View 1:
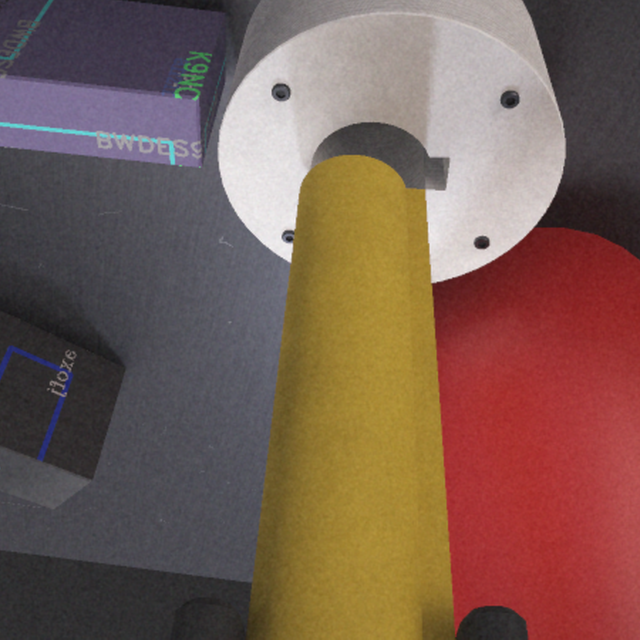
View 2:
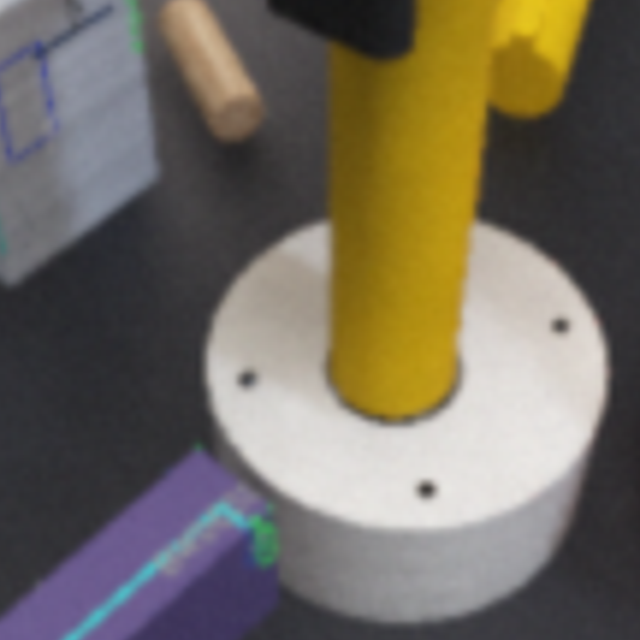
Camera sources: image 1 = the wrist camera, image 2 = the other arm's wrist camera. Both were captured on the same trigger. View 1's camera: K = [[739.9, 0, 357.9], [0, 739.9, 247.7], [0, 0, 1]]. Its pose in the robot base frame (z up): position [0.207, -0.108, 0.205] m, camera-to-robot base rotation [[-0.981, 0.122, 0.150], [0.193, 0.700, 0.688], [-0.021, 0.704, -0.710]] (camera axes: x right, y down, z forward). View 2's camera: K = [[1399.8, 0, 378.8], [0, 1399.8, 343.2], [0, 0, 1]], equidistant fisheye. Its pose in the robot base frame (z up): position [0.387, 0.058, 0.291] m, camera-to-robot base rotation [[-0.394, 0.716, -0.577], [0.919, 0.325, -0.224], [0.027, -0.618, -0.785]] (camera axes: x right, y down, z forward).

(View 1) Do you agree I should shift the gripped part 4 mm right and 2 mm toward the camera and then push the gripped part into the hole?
Yes. It's already straight, so go ahead.
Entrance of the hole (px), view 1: (371, 171)
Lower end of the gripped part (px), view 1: (353, 197)
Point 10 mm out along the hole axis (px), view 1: (370, 199)
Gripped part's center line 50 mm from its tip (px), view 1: (345, 377)
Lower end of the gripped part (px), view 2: (392, 364)
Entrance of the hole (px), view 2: (394, 368)
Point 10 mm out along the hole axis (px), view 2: (396, 337)
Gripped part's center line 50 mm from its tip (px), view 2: (402, 181)
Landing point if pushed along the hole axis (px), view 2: (391, 386)
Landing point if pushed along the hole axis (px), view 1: (353, 178)
